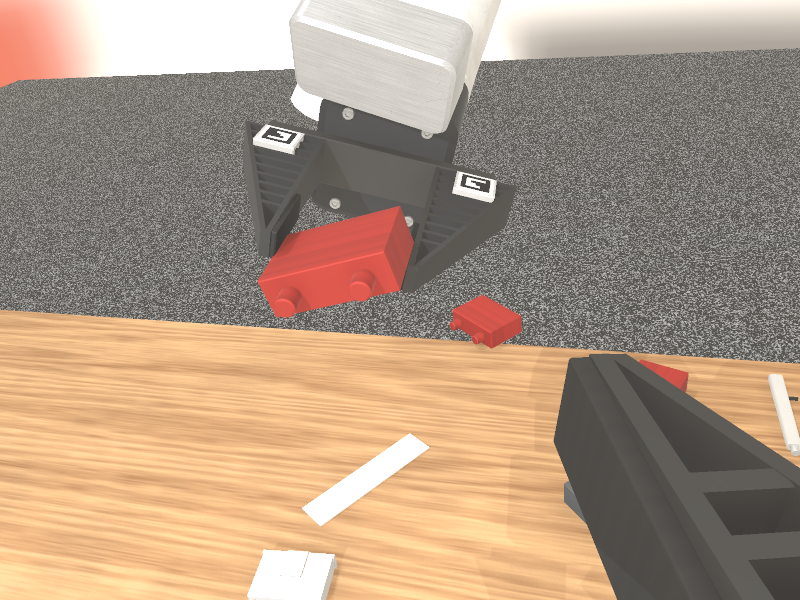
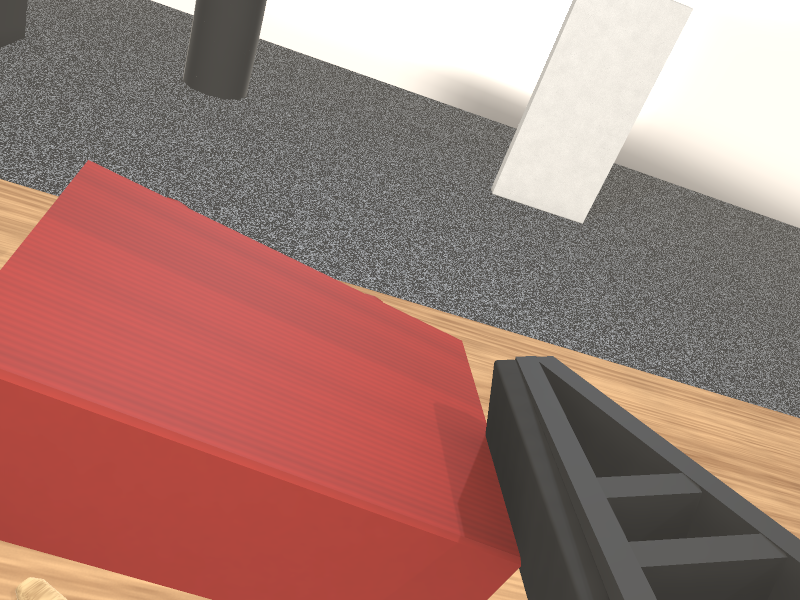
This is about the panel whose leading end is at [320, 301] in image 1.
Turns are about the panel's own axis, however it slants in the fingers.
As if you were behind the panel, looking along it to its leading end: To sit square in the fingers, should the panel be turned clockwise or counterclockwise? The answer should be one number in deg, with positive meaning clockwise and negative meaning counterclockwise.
-30.5
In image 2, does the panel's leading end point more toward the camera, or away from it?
Away
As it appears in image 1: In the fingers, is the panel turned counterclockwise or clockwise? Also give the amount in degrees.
Counterclockwise, 30.5°
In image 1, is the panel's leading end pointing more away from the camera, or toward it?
Toward
